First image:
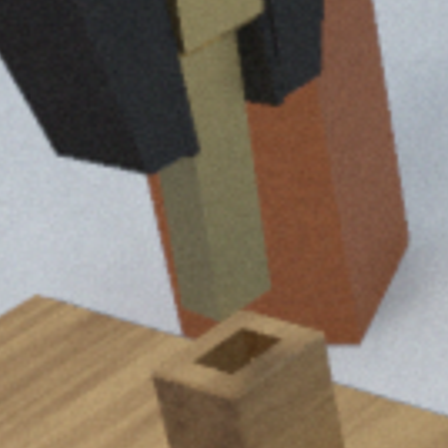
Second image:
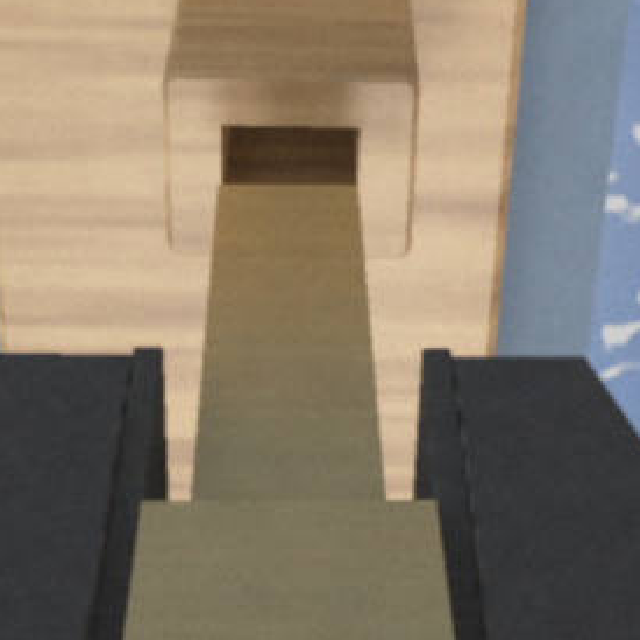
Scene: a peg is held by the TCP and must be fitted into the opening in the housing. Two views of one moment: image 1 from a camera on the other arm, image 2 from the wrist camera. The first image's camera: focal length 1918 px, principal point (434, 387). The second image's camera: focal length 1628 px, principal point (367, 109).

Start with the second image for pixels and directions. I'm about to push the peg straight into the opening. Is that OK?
No. Swing the peg's back end 5° away from the viewer, pivoting on its tip. Then guide it straight in.

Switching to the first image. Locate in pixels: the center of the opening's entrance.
(237, 350)

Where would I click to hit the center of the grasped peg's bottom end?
(226, 297)

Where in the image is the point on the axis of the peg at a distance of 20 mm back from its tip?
(201, 133)

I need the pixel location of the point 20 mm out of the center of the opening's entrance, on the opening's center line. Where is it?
(203, 187)

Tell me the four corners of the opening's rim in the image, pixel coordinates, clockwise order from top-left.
(191, 362), (242, 327), (283, 339), (232, 374)

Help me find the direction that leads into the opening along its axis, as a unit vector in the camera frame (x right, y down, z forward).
[0.13, 0.85, 0.51]

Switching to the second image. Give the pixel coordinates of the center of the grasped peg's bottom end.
(287, 229)

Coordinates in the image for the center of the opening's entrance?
(290, 170)

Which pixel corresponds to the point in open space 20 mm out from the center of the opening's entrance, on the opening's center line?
(282, 374)

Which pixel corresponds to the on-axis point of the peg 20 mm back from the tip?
(287, 431)

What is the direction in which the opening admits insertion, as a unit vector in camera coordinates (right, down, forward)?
[-0.02, -0.48, 0.87]

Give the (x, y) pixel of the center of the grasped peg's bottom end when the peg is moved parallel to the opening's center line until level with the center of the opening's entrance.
(289, 170)

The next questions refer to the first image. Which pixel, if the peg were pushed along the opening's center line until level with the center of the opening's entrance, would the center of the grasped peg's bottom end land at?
(237, 350)

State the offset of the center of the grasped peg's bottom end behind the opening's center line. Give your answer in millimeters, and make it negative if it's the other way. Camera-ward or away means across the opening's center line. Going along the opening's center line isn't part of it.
0.0
